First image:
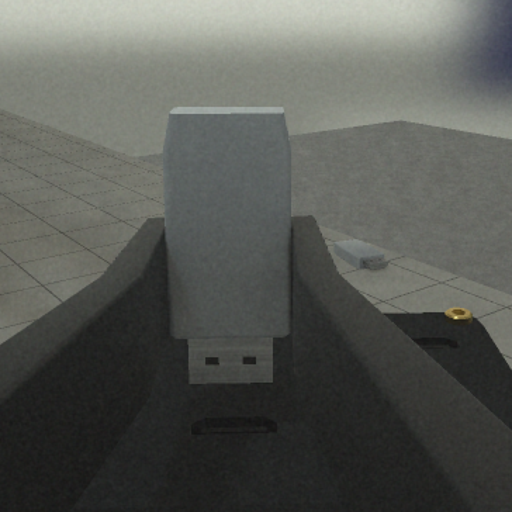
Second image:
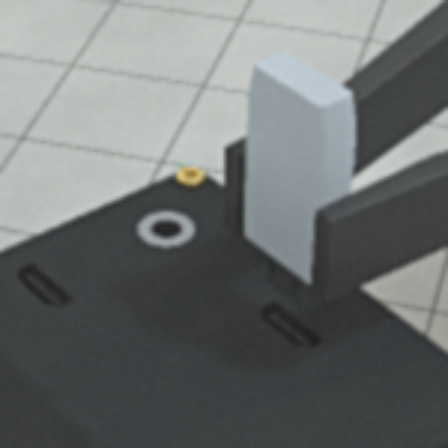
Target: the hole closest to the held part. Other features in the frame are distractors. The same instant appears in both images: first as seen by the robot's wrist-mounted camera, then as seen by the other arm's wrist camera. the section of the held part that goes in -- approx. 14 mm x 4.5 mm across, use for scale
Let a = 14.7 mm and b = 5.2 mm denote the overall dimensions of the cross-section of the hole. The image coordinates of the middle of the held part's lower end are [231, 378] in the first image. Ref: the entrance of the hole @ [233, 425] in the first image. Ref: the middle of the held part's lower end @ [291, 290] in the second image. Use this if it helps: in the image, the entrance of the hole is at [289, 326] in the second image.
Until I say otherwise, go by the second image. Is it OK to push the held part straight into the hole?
Yes. It's lined up and straight, so slide it straight in.
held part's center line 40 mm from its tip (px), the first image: [228, 147]
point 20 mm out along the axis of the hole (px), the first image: [231, 315]
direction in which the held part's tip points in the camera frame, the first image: [0.00, 0.98, 0.18]
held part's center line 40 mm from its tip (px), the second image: [301, 108]
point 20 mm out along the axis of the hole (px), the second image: [294, 242]
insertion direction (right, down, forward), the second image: [0.05, 0.77, 0.63]
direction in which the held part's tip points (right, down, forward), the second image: [0.06, 0.78, 0.63]
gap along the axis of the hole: 8.7 mm
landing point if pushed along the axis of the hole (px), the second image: [289, 326]
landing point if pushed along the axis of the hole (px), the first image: [232, 425]
